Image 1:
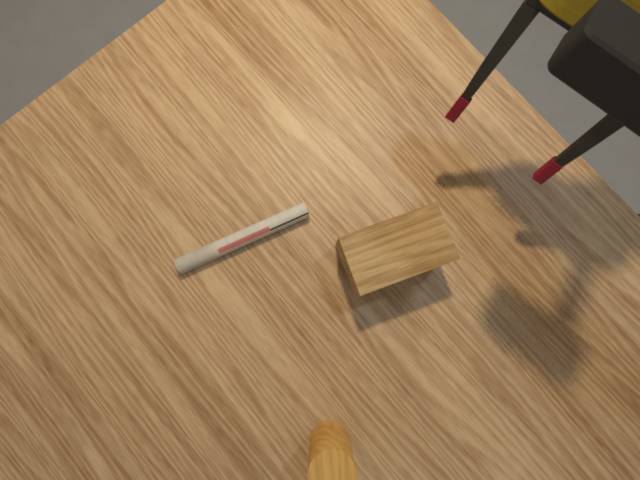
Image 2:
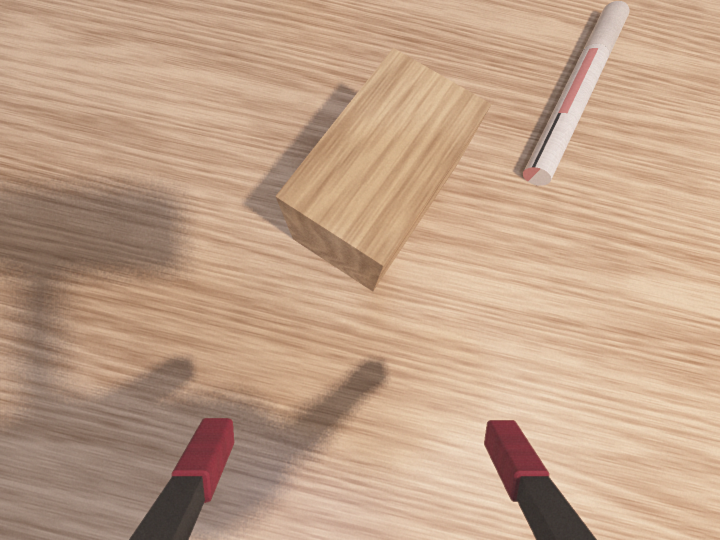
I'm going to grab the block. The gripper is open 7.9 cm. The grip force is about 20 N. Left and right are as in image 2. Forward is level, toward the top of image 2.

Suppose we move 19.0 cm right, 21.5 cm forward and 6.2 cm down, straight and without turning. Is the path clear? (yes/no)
no
